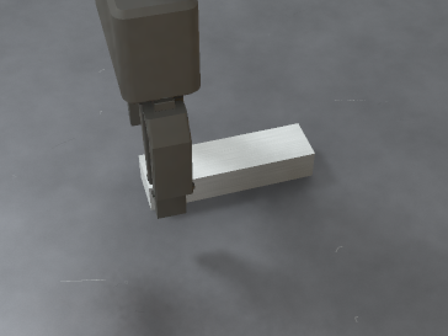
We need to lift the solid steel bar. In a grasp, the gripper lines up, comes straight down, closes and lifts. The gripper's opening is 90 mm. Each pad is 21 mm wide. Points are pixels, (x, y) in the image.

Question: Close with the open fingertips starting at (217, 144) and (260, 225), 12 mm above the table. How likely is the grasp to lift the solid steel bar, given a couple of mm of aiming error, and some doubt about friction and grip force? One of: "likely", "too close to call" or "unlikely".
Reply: likely
